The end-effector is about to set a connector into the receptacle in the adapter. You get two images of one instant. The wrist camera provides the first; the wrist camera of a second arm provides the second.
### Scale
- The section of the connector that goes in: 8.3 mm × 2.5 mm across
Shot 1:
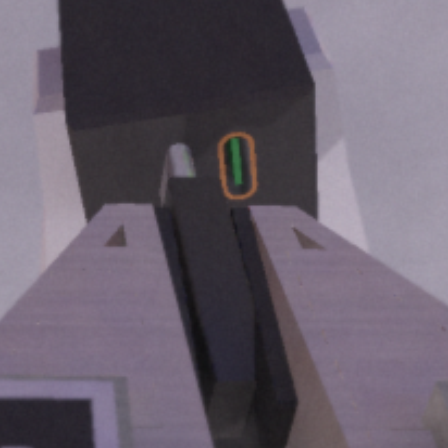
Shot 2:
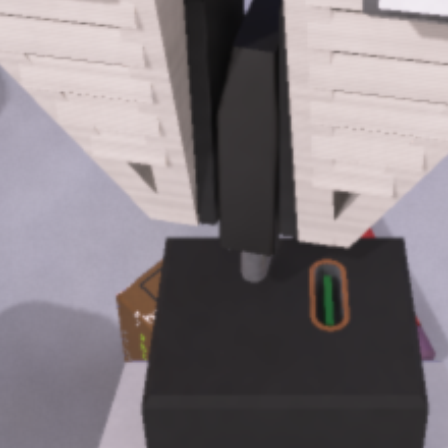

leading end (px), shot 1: (174,170)
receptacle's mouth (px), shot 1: (237,166)
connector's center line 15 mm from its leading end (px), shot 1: (198,279)
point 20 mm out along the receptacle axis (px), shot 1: (272,300)
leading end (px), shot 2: (260,251)
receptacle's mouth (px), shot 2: (328,294)
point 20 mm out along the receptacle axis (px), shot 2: (334,138)
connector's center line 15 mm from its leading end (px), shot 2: (263,145)
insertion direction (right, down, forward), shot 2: [0.00, 0.82, 0.57]
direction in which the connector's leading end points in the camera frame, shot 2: [-0.03, 0.77, 0.64]
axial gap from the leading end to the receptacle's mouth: 2.8 mm
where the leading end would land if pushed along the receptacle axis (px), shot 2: (261,271)
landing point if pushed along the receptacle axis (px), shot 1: (171,154)

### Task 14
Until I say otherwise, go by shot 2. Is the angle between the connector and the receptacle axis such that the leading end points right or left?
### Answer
left

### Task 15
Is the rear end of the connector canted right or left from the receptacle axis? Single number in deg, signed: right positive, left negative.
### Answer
2

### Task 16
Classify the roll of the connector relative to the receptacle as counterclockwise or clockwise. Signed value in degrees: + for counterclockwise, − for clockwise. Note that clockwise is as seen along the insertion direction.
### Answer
-12

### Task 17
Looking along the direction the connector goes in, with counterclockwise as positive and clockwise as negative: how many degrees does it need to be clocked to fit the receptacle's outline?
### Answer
12°

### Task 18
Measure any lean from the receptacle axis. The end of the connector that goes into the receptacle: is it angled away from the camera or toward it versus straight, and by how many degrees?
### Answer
Away from the camera, 5°

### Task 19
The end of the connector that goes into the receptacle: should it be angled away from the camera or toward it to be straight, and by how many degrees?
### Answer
Toward the camera, 5°

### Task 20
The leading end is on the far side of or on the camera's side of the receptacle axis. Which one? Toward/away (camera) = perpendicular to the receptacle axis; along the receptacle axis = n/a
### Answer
far side

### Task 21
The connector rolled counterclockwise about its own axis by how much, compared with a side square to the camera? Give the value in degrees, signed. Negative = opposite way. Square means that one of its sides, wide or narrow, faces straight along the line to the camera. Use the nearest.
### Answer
-12

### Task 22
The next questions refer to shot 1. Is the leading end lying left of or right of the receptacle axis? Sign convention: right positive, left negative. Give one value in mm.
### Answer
-6.7

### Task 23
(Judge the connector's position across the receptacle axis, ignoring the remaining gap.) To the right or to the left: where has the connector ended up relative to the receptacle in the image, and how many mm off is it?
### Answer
To the left, 6.7 mm
